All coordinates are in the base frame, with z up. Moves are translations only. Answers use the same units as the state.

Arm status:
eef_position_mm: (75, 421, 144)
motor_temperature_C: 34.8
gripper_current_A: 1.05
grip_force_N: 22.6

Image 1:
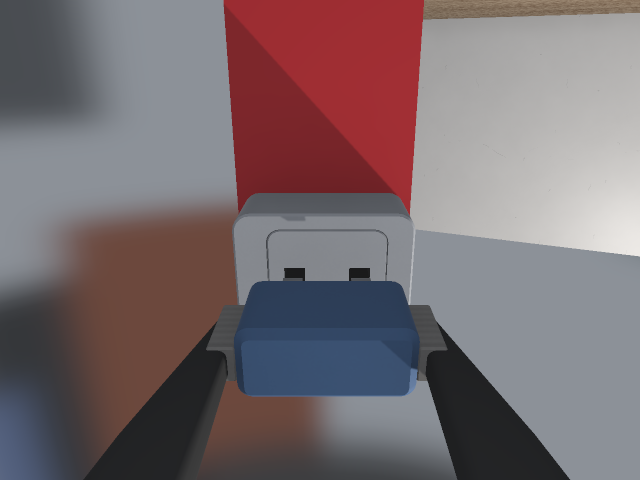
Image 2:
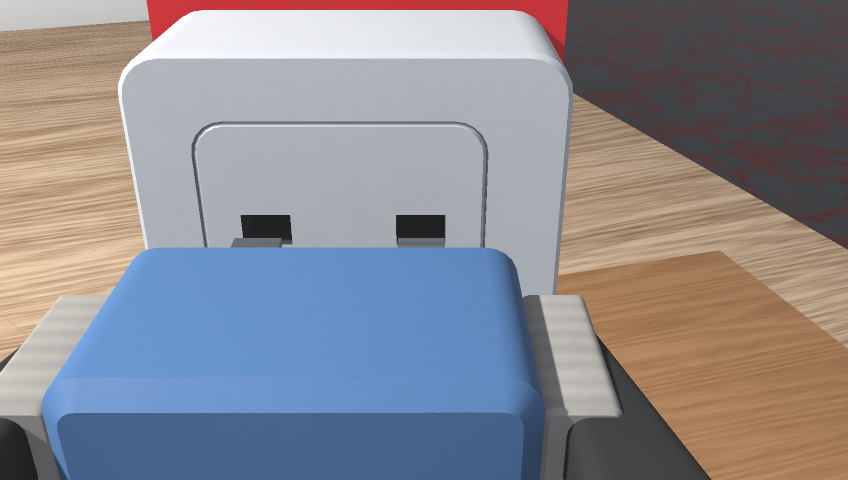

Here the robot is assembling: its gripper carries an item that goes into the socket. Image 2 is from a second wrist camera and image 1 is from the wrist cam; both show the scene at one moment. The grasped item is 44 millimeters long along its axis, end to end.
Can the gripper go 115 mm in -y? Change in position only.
(0, -115, 0)

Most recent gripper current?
1.05 A
